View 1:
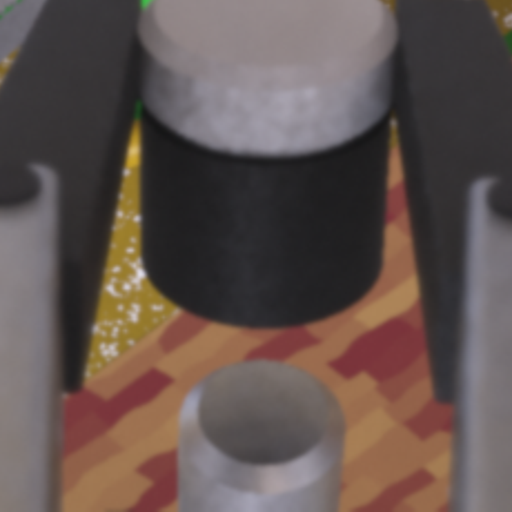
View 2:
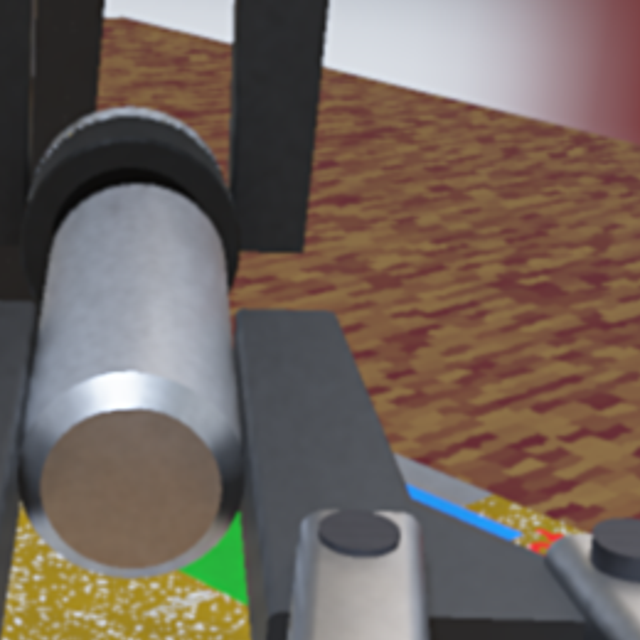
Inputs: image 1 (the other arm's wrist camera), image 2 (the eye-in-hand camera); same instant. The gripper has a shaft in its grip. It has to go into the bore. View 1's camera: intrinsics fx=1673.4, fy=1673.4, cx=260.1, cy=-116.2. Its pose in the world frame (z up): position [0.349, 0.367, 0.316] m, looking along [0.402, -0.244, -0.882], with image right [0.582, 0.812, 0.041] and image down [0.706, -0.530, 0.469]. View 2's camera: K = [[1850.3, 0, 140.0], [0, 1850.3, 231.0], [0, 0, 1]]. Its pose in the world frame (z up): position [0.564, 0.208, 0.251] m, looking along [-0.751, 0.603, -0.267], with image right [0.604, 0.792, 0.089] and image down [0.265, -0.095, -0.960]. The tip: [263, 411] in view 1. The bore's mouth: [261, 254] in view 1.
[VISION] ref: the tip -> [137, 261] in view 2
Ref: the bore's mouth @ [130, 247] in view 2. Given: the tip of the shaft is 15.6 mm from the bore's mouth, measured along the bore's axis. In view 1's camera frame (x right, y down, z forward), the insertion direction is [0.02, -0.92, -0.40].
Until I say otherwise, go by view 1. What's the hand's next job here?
Swing the shaft's tail end 8° towards the camera, pivoting on its tip. Move the shaft 0.5 mm left and 1.9 mm away from the camera. Then slide it straight in.
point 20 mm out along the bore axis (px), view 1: [257, 435]
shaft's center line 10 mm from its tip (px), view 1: [259, 485]
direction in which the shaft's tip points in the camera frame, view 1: [0.04, -0.85, -0.53]
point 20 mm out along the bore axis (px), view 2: [131, 293]
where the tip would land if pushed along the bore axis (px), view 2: [136, 227]
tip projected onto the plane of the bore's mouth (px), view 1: [267, 268]
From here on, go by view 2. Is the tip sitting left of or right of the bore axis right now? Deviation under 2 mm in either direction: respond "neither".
neither
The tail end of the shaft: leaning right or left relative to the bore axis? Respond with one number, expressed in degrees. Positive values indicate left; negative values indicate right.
+1
